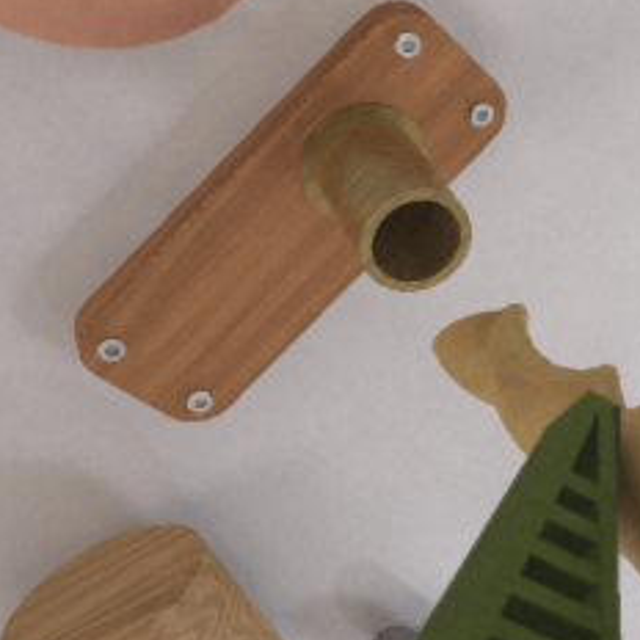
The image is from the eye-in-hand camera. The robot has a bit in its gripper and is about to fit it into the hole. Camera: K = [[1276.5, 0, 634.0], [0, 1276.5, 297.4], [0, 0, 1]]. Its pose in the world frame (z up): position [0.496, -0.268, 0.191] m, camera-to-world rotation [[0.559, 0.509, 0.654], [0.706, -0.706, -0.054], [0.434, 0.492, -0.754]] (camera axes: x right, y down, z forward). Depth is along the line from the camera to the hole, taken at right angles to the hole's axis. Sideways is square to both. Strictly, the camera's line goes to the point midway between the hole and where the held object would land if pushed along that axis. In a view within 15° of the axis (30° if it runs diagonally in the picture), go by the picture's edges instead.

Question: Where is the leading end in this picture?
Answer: (479, 334)
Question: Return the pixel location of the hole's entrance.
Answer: (416, 241)
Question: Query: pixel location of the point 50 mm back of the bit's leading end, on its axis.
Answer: (615, 449)
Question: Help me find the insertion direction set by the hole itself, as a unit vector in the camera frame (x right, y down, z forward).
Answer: [-0.43, -0.49, 0.75]
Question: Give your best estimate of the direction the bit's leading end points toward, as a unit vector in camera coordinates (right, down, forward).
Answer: [-0.37, -0.19, 0.91]
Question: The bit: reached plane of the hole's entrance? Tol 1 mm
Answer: no
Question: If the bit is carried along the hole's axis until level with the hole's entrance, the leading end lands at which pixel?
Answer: (417, 241)
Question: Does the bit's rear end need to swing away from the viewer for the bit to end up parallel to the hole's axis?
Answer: yes
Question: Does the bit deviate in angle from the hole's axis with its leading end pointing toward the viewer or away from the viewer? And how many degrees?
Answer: away, 20°
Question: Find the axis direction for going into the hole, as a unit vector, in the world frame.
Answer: [0.00, 0.00, -1.00]
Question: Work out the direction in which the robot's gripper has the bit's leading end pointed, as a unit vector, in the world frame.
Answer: [0.30, -0.18, -0.94]
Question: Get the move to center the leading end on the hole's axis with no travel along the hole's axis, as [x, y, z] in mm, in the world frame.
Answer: [0.0, 0.0, 0.0]
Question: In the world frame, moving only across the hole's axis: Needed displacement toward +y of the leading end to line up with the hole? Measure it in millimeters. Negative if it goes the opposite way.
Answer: 0.0
